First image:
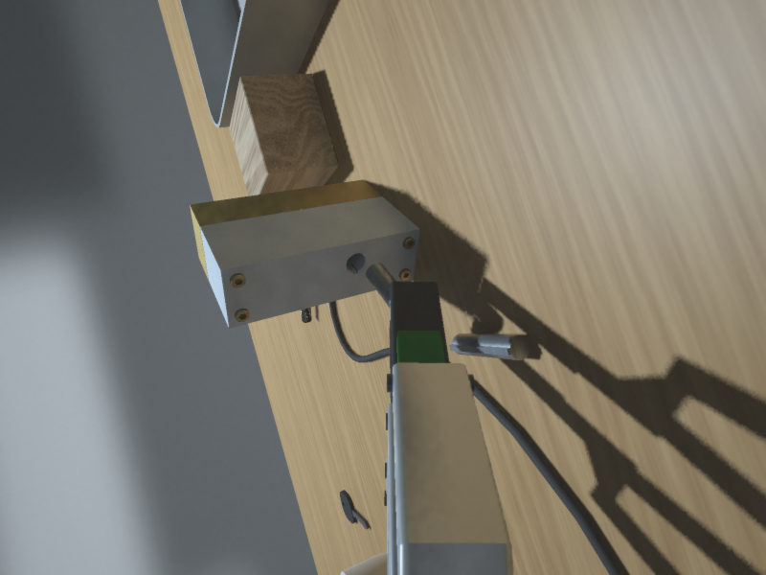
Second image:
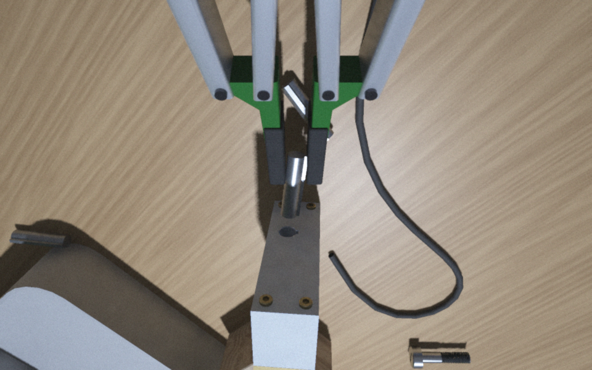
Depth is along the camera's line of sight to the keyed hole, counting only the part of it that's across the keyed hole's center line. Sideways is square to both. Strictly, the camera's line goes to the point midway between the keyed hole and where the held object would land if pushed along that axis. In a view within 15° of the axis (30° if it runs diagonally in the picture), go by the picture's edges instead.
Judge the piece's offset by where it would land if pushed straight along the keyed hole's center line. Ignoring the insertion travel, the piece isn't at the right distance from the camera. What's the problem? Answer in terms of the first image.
It's too far from the camera.
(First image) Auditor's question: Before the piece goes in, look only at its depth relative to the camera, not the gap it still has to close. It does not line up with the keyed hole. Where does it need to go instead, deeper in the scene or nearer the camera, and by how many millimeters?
Nearer the camera, 2.8 mm
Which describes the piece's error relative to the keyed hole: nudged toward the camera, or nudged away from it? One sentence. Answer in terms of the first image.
It's nudged away from the camera.
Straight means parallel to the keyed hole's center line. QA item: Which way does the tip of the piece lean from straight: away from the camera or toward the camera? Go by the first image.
The tip leans 5° toward the camera.
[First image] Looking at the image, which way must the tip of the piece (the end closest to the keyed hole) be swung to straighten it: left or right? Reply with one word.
left
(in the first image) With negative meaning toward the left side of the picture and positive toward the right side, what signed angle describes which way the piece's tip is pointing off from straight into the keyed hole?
+3°
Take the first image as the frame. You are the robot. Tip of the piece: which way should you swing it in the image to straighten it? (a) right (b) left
b
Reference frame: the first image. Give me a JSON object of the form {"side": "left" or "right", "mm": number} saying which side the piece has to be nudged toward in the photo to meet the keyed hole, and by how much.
{"side": "left", "mm": 3.7}
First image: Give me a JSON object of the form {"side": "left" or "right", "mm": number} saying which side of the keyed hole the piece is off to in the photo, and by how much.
{"side": "right", "mm": 3.7}
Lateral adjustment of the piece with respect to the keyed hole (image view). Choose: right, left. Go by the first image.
Left
